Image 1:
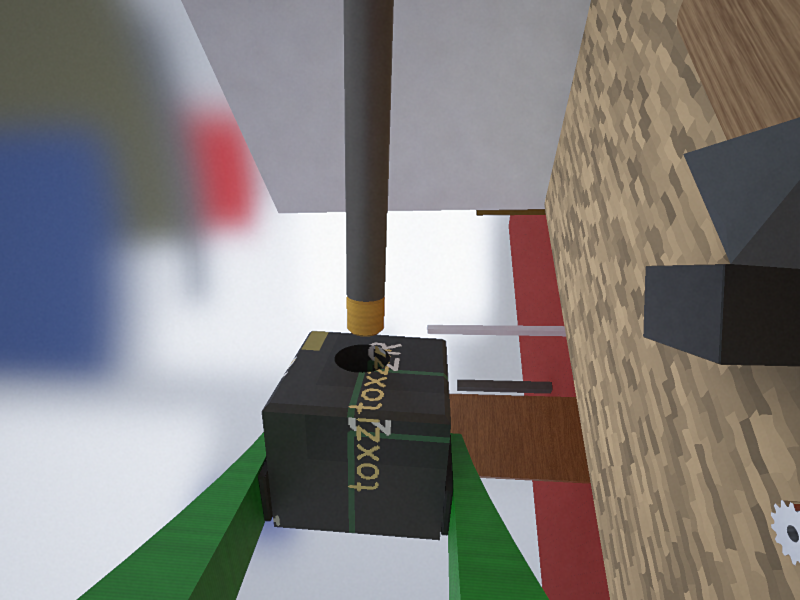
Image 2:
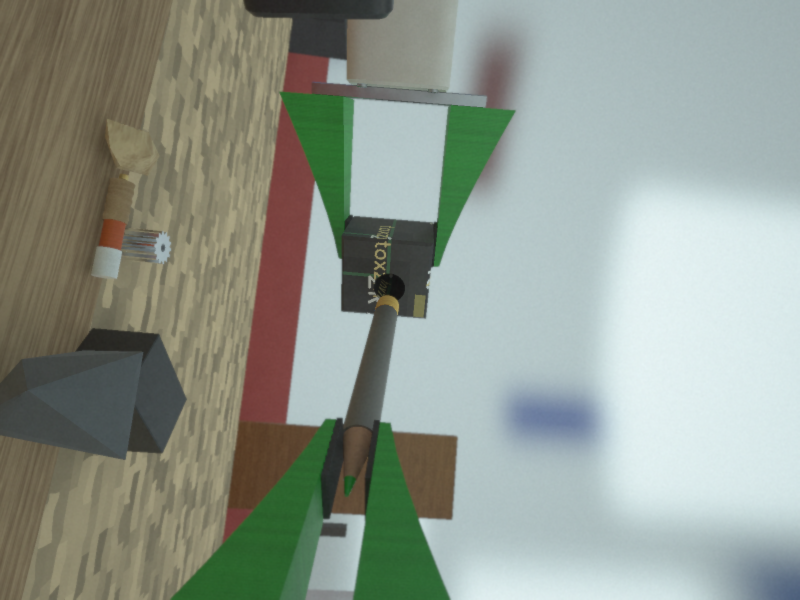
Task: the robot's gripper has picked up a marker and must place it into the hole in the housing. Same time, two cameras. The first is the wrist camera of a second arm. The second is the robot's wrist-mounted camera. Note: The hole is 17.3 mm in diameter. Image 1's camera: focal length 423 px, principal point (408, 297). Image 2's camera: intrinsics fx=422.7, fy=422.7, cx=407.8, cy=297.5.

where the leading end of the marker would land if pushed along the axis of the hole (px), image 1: (365, 346)
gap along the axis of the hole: 6.3 mm
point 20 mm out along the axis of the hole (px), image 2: (386, 304)
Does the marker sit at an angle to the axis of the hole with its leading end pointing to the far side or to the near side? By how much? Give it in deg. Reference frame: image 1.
0°
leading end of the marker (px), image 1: (365, 329)
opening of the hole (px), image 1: (362, 357)
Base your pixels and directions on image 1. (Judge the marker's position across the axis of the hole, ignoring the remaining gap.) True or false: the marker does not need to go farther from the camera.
True
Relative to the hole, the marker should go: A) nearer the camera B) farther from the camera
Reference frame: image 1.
A
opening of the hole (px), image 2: (389, 288)
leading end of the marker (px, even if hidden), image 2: (387, 304)
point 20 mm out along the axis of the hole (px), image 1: (362, 298)
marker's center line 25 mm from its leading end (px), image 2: (383, 327)
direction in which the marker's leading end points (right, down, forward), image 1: [-0.05, 0.92, 0.38]
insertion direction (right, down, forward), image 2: [0.04, -0.42, 0.90]
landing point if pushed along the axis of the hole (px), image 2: (388, 299)
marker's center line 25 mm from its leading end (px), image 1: (366, 254)
